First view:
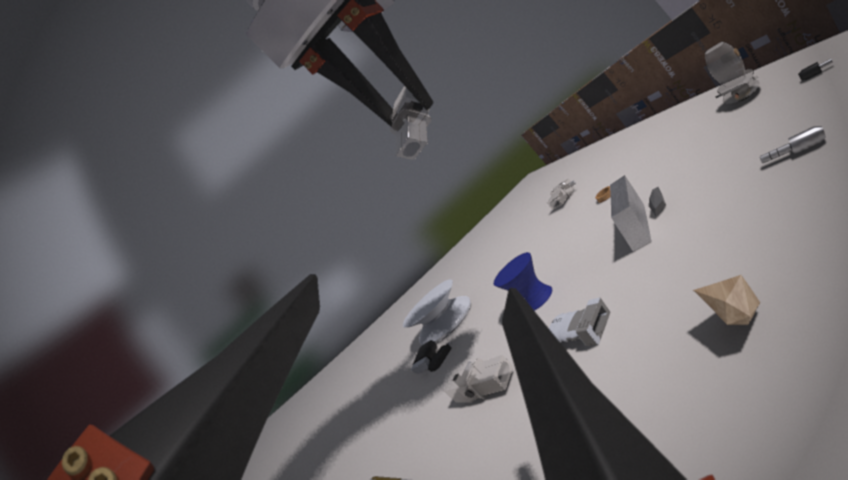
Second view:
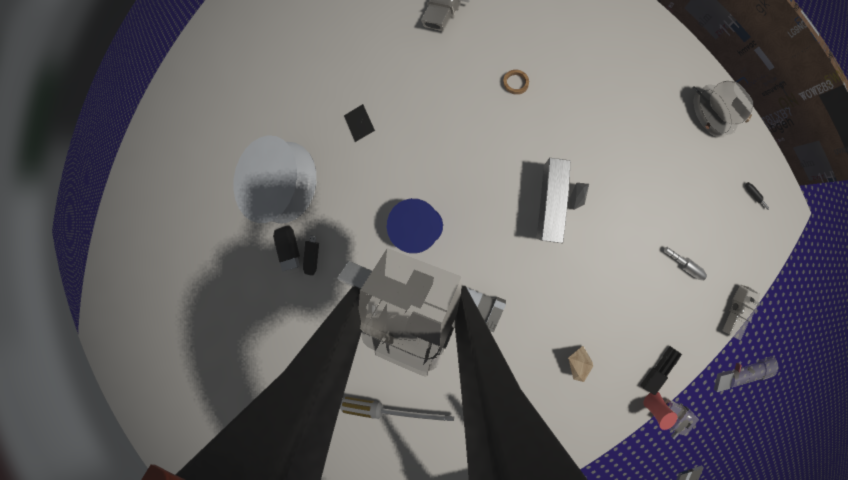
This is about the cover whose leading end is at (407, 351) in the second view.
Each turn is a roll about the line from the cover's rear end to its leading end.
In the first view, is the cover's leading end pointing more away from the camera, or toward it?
toward
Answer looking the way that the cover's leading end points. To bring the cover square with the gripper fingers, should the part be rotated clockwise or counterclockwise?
counterclockwise
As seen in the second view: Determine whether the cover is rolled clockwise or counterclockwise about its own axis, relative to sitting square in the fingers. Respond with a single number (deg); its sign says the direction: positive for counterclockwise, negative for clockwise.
-20.2
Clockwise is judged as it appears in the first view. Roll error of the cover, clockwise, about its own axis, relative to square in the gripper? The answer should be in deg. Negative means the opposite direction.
-20.2
